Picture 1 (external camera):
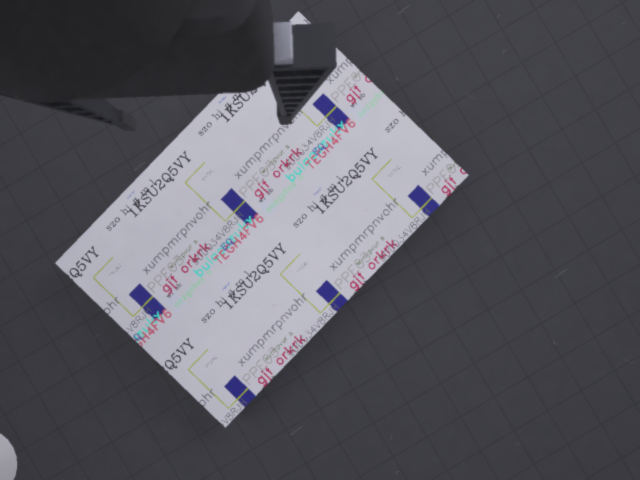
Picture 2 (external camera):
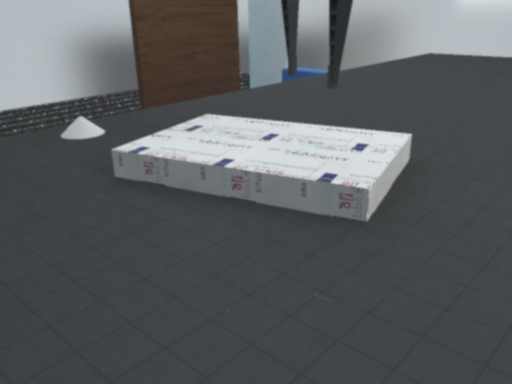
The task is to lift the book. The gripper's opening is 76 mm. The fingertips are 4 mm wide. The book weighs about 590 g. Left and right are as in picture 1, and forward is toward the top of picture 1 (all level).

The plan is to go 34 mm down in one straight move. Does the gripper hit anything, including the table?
No
